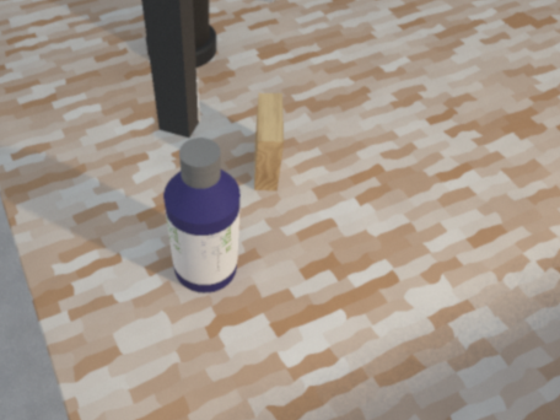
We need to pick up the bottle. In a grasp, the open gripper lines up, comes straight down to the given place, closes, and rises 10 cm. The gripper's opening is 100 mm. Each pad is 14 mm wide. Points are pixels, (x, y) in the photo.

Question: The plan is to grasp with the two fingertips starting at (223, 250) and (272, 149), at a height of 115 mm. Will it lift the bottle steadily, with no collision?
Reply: No.
